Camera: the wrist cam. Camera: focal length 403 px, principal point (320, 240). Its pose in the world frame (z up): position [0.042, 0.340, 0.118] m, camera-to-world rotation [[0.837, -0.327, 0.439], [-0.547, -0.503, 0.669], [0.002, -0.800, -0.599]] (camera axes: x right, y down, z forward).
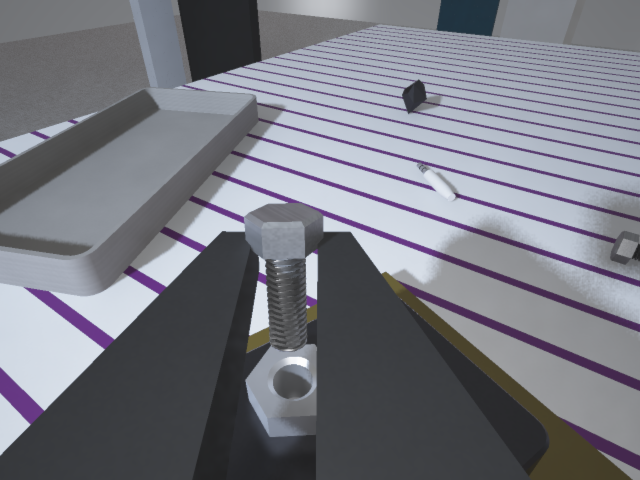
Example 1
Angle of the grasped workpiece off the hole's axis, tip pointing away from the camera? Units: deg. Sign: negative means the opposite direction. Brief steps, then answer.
If it were straight, the grasped workpiece would be seen about 39° from end-on
It's seen about 54° from end-on
Its top leans 54 - 39 = 15° away from the camera, so its tip points toward the camera
=> -15

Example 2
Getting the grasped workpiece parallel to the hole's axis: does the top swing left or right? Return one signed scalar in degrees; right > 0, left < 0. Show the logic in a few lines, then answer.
Tip at (288, 341)
20 mm back along its center line: (285, 252)
If it were straight, that would be at (283, 267)
The difference has a component of 2.8 px right
At about 5.51 px/mm, that's 2.8 / 5.51 = 0.5 mm
Its top leans asin(0.5 / 20) = 1° that way, so its tip points left
=> -1

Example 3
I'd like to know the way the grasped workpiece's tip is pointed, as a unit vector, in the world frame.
[-0.14, -0.22, -0.97]

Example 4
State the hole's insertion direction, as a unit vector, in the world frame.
[0.00, 0.00, -1.00]

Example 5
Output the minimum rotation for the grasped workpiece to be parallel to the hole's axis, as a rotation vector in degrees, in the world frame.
[13, -8, 0]

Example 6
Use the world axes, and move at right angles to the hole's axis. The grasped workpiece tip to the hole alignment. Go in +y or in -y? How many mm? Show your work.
Move right ≈ 0.4 mm, along [0.89, -0.45, 0.00]
Move away from the camera ≈ -0.1 mm, along [0.45, 0.89, 0.00]
y: 0.4 × -0.45 + -0.1 × 0.89 = -0.3 mm
=> -y, 0.3 mm

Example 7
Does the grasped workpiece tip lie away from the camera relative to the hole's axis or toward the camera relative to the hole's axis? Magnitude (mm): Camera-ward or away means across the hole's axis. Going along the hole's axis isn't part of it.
away, 0.1 mm

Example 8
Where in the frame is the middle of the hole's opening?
(292, 377)

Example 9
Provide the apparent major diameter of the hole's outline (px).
41 px

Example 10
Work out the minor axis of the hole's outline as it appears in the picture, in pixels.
35 px

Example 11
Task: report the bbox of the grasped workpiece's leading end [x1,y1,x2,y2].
[269, 330, 307, 352]

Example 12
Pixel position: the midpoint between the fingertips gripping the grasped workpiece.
(287, 248)

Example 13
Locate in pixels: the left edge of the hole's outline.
(272, 379)

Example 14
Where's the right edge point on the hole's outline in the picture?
(312, 375)

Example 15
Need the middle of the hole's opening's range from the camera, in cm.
9.6 cm

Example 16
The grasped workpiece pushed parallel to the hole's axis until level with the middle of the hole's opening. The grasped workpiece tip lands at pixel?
(291, 377)
